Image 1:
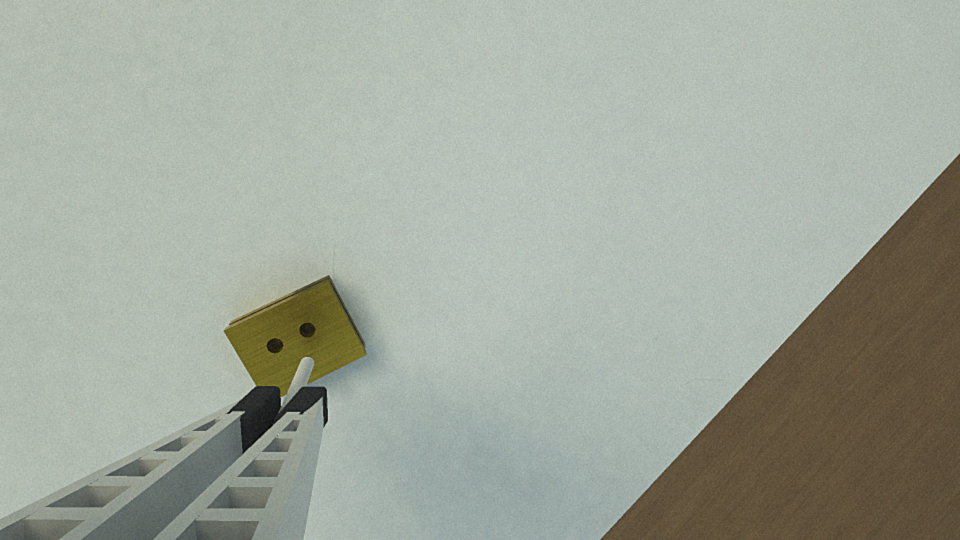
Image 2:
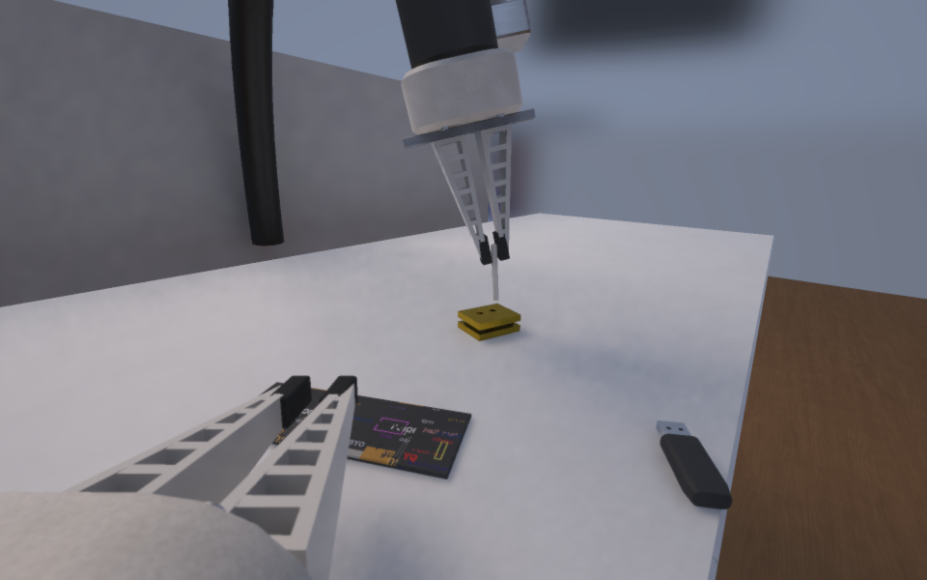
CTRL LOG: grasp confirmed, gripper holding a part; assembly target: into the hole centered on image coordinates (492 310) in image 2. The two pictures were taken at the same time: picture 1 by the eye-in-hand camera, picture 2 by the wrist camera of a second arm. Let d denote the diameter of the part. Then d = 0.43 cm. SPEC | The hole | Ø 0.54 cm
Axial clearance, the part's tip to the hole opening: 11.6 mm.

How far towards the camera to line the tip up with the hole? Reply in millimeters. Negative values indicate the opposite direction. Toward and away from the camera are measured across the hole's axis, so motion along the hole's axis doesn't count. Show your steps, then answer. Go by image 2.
Image 2: tip at [496, 299], hole at [492, 310]
Image 1: tip at [307, 362], hole at [307, 330]
Let g be the gap along the axis, d the offset away from image 2's camera, and s the offset to the right in image 2
s ≈ 2.2 mm
In image 2 it looks 8.2 mm out along the axis: 0.94 g + 0.35 d = 8.2
In image 1 it looks 10.3 mm out along the axis: 0.28 g - 0.96 d - 0.07 s = 10.3
Solving: g = 11.5 mm, d = -7.5 mm
Answer: -7.5
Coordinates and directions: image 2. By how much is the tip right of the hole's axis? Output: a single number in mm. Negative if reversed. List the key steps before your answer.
Tip at [496, 299], hole at [492, 310]
Gap along the axis ≈ 11.6 mm
Pushed straight in, it lands at [495, 314]
Its miss has a component of 2.9 px right
Scale that way ≈ 1.32 px/mm
Offset = 2.9 / 1.32 = 2.2 mm
Answer: +2.2
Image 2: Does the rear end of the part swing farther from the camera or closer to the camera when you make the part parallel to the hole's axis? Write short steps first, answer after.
If it were straight, the part would be seen about 71° from end-on
It's seen about 65° from end-on
Its rear end leans 71 - 65 = 6° closer to the camera, so its tip points farther from the camera
Answer: farther
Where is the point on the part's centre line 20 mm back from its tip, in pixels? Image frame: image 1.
[295, 391]
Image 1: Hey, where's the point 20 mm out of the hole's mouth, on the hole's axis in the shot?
[302, 347]
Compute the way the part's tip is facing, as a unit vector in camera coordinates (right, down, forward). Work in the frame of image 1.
[-0.13, -0.26, 0.96]
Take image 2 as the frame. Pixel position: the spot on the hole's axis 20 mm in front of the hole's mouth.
[493, 285]
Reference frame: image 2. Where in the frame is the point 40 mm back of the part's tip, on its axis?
[494, 247]
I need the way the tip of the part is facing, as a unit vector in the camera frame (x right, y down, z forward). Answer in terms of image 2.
[0.07, 0.92, 0.39]
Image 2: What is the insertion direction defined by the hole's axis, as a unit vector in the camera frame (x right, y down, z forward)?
[-0.02, 0.95, 0.30]
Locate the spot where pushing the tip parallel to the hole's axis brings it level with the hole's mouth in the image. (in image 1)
[309, 351]
